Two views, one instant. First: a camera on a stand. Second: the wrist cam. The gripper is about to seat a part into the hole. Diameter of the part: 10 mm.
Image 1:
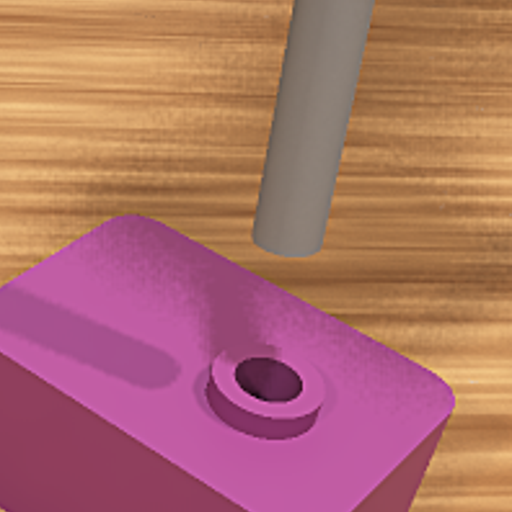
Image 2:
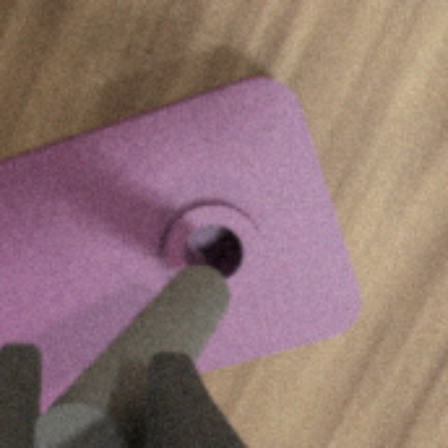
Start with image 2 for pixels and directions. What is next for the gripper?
Swing the part's back end 7 degrees right, pivoting on its leading end. Move the part 2 mm right and 3 mm up in the image. Then push it straight in.

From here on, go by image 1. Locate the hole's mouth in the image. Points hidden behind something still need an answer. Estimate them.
[268, 379]

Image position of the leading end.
[286, 239]

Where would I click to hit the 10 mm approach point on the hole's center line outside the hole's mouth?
[284, 329]

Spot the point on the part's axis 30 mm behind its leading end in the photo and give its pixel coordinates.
[326, 39]

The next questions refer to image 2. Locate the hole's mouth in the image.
[213, 253]

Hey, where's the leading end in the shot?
[198, 295]

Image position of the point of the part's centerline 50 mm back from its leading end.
[141, 370]

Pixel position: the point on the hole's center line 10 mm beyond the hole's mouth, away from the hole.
[213, 262]

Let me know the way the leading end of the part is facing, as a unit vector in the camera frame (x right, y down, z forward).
[0.34, -0.12, 0.93]

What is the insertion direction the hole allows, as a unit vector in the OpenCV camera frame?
[0.22, -0.14, 0.96]

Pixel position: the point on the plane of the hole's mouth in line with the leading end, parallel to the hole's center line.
[200, 267]

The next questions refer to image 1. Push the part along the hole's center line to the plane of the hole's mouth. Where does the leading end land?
[245, 375]

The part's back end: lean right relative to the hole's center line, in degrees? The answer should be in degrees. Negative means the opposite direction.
-5

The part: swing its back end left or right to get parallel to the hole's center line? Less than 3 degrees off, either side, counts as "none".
Right
